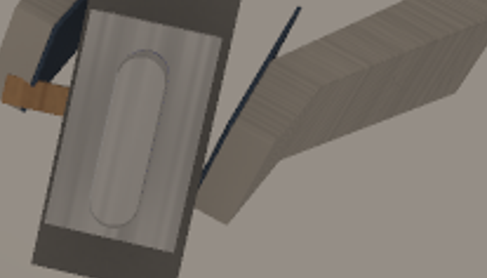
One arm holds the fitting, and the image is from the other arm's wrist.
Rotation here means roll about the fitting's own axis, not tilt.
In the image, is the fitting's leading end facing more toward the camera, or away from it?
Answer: toward
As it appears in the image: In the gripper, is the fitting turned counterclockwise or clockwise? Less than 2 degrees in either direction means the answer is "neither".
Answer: counterclockwise
